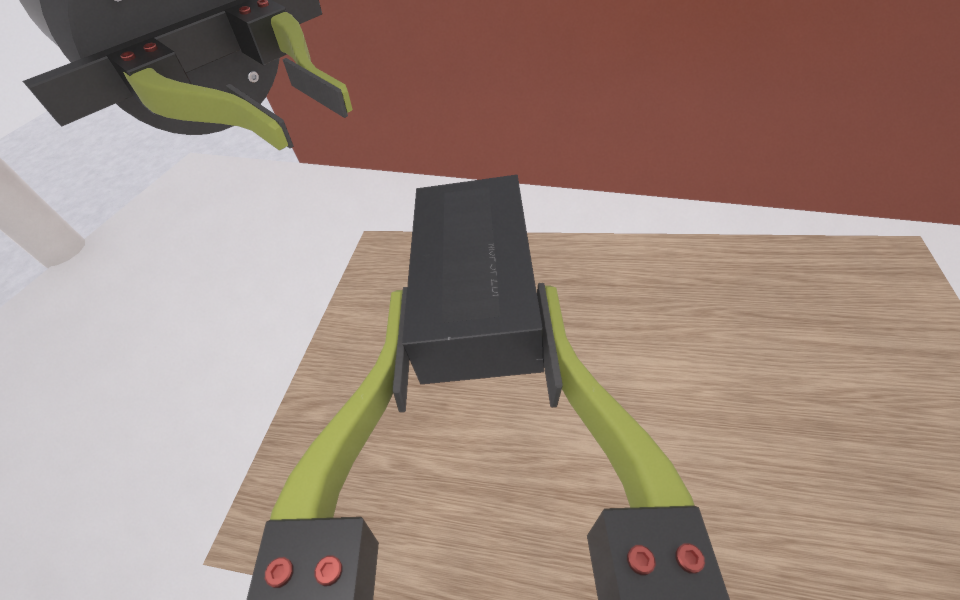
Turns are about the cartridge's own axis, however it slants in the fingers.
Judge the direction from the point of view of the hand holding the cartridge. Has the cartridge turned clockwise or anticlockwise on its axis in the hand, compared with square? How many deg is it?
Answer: 7° anticlockwise

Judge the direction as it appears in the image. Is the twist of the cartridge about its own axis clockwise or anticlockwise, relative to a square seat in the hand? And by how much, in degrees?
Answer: 7° anticlockwise

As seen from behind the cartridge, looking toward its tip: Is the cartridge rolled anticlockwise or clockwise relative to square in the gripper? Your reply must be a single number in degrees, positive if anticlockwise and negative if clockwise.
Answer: 7

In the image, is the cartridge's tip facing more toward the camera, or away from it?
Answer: Away

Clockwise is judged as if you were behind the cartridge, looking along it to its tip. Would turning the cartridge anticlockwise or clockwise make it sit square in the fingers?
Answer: Clockwise
